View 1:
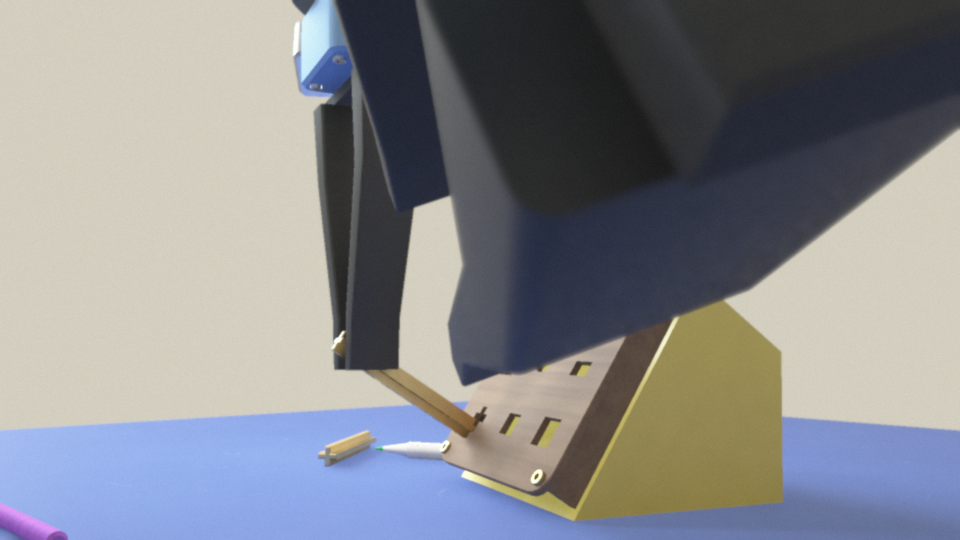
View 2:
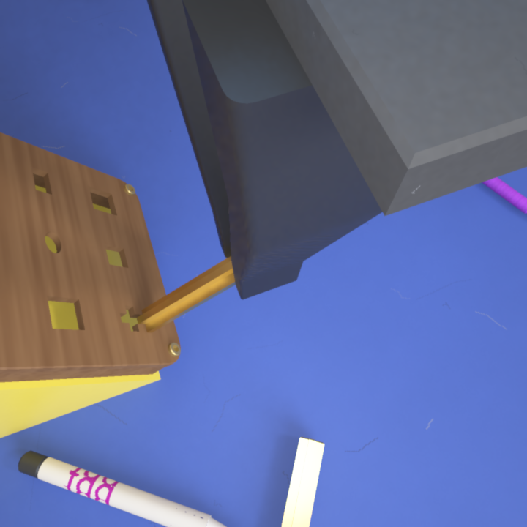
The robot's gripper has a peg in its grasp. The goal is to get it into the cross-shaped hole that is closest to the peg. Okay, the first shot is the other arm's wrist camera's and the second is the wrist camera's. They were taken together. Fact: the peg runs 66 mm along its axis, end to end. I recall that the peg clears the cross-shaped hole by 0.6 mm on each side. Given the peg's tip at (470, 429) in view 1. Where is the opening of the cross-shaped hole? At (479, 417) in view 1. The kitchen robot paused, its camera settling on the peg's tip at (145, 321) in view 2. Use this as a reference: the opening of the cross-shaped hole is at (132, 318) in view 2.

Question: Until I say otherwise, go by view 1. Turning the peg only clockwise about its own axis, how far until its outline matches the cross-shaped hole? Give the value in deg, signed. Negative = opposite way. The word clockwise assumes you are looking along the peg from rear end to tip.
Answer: 2
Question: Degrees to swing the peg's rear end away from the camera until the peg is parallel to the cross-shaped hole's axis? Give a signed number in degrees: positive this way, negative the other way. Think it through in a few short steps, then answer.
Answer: If it were straight, the peg would be seen about 65° from end-on
It's seen about 67° from end-on
Its rear end leans 67 - 65 = 2° further from the camera, so its tip points nearer to the camera
Answer: -2
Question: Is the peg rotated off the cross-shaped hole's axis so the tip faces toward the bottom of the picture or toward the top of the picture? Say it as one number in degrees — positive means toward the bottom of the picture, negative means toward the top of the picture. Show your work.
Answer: Tip at (470, 429)
50 mm back along its center line: (372, 363)
If it were straight, that would be at (374, 361)
The difference has a component of 2.4 px toward the bottom of the picture
At about 2.6 px/mm, that's 2.4 / 2.6 = 0.9 mm
Its rear end leans asin(0.9 / 50) = 1° that way, so its tip points toward the top of the picture
Answer: -1
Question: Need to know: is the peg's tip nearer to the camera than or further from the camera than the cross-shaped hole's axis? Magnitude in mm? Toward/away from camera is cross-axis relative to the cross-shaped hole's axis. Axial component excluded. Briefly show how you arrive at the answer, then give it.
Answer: View 1: tip at (470, 429), cross-shaped hole at (479, 417)
View 2: tip at (145, 321), cross-shaped hole at (132, 318)
Let g be the gap along the axis, d the offset away from view 1's camera, and s the offset downward in view 1
s ≈ 6.1 mm
In view 1 it looks 0.3 mm out along the axis: 0.91 g + 0.42 d = 0.3
In view 2 it looks 3.9 mm across the axis (down is positive): 0.78 d + 0.63 s = 3.9
Solving: g = 0.3 mm, d = 0.1 mm
Answer: further, 0.1 mm
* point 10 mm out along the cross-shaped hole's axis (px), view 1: (461, 404)
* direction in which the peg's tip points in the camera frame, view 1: [0.77, 0.58, 0.28]
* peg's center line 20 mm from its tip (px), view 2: (184, 299)
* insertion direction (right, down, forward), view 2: [-0.77, 0.49, 0.41]
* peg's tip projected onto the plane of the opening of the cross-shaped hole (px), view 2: (145, 322)
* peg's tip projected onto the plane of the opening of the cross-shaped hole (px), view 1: (471, 429)
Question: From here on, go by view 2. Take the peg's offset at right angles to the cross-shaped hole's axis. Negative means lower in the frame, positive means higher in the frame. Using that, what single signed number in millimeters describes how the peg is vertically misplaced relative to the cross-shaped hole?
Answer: -3.9 mm
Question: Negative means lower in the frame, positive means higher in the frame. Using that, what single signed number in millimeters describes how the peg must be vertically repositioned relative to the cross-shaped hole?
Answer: +3.9 mm
